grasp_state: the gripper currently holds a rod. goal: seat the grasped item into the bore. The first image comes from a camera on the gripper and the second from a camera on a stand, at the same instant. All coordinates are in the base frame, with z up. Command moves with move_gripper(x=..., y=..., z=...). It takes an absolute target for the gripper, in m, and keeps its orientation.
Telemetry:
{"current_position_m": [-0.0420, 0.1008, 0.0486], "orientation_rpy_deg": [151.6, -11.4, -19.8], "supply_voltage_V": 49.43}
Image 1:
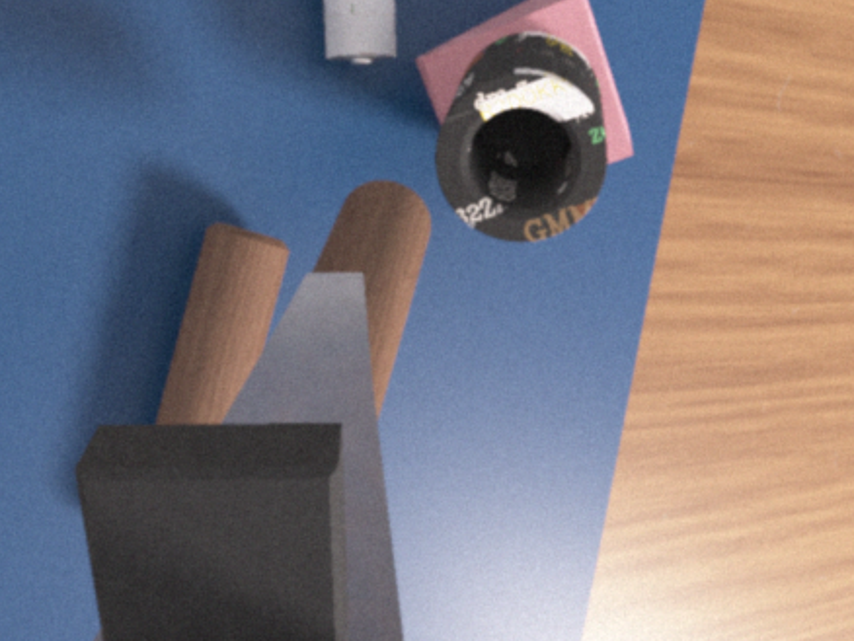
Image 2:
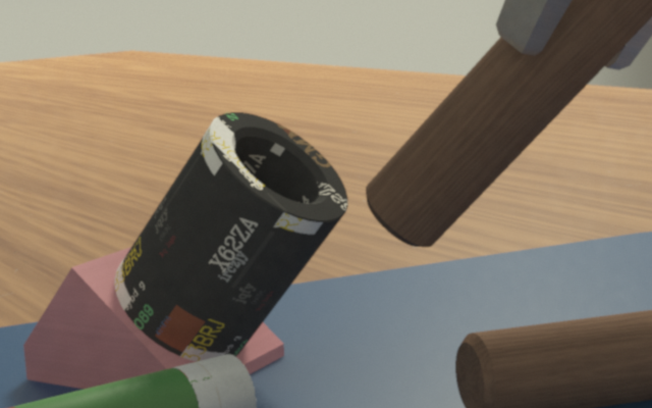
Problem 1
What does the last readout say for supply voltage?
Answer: 49.43 V
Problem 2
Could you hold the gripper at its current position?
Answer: move_gripper(x=-0.0420, y=0.1008, z=0.0486)
